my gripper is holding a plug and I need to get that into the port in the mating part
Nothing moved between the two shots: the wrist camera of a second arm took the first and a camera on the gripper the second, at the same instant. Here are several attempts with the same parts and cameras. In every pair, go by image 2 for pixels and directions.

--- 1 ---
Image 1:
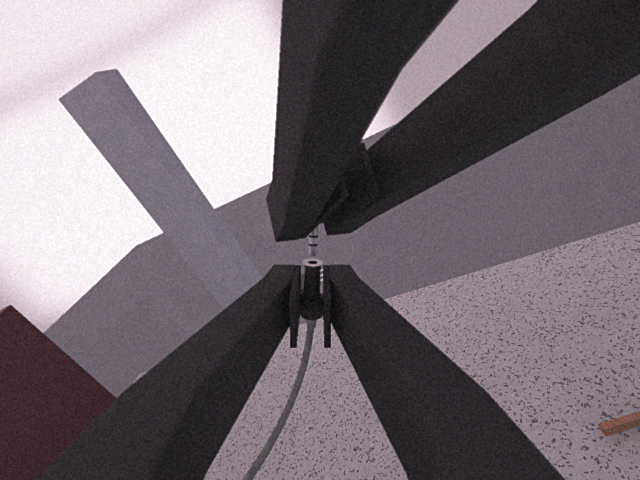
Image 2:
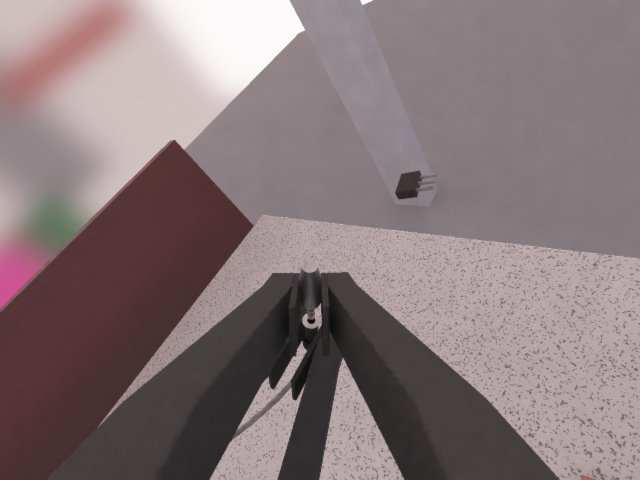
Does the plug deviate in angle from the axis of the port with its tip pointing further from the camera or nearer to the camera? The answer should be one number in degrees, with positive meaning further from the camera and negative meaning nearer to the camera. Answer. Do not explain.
0.0
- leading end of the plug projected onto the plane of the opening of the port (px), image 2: (311, 320)
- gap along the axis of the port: 3.2 mm

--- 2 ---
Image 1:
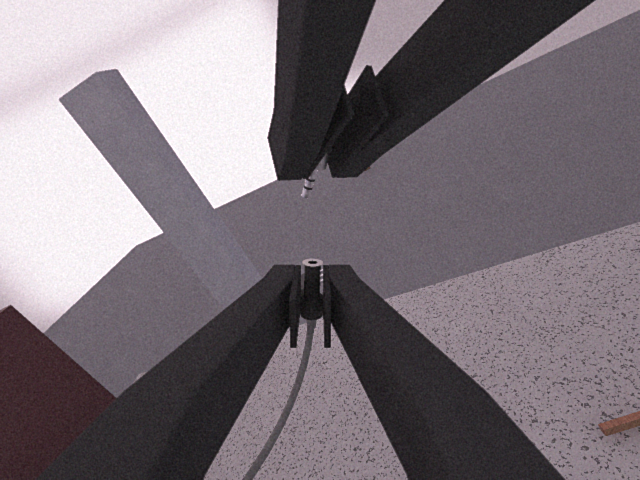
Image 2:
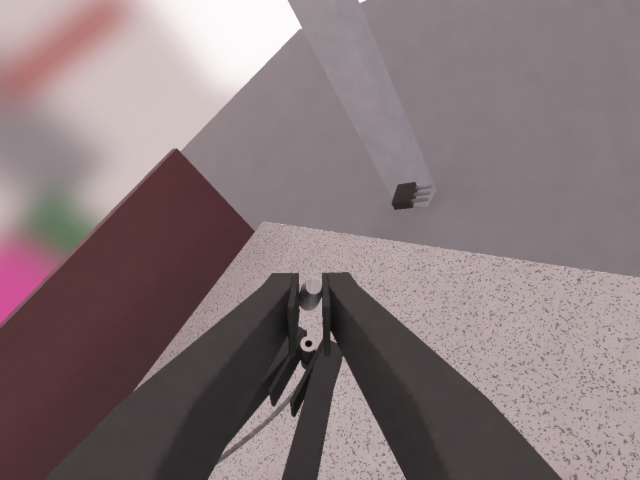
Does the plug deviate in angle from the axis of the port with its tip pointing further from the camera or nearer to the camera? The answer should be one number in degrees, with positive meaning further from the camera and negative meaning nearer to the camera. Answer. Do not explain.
19.7
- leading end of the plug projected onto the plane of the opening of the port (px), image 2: (307, 331)
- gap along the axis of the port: 25.5 mm

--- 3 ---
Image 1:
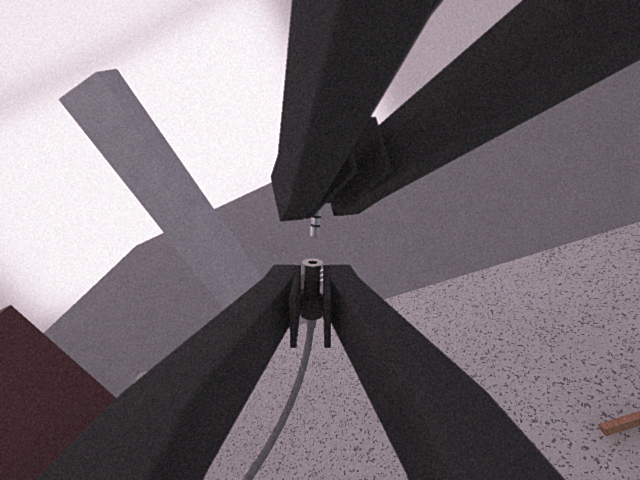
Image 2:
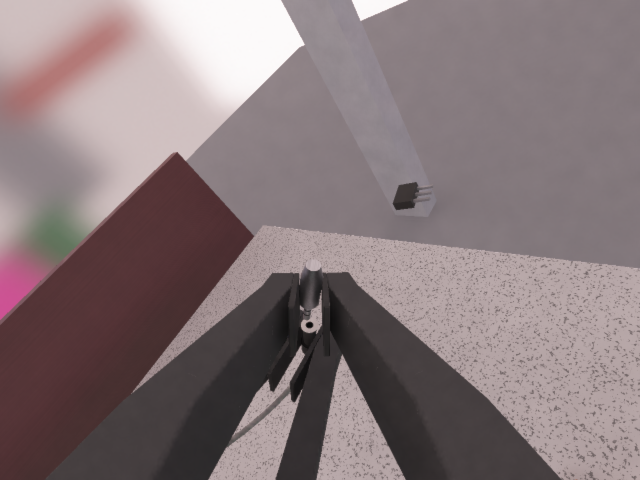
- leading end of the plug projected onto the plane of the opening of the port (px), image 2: (307, 330)
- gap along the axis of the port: 11.8 mm

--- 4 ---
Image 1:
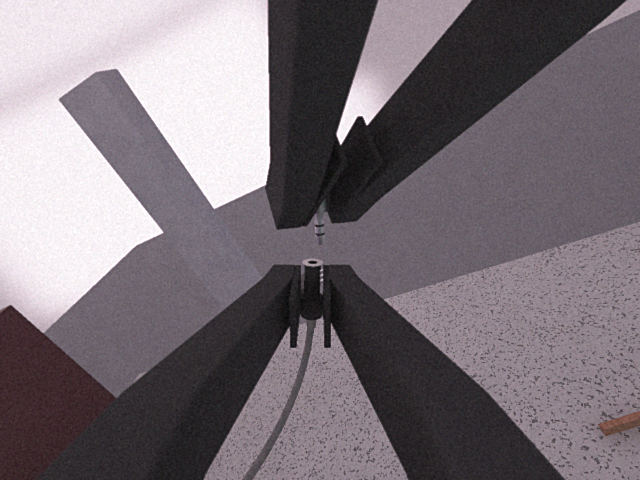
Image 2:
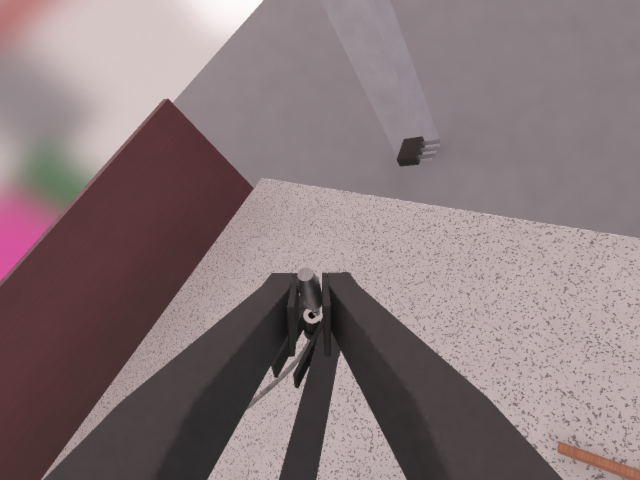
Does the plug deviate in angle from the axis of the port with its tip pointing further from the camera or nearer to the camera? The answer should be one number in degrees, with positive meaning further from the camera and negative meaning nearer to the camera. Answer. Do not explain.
0.0
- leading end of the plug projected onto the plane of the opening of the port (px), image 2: (316, 319)
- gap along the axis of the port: 8.2 mm

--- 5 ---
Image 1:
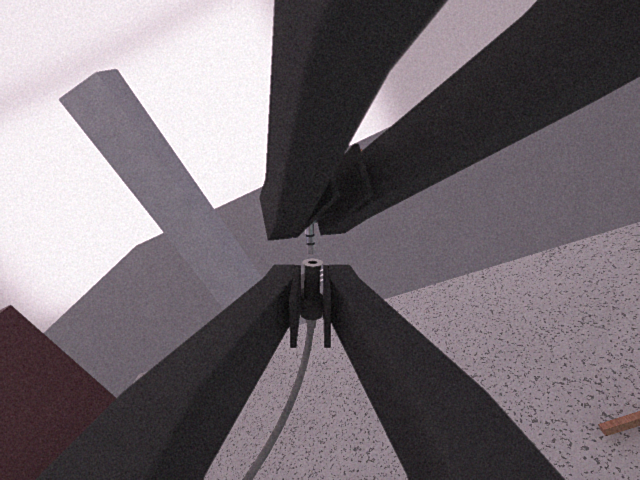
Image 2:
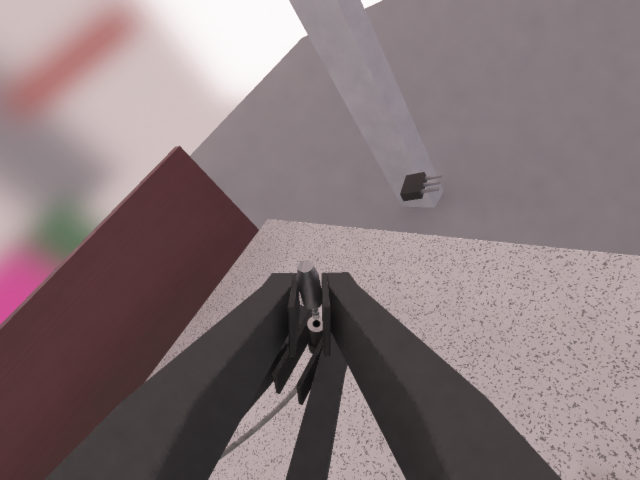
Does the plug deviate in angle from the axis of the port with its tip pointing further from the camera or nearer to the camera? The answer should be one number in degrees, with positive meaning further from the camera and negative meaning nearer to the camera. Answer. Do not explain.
-0.3
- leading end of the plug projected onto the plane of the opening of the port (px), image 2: (316, 320)
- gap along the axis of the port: 3.2 mm
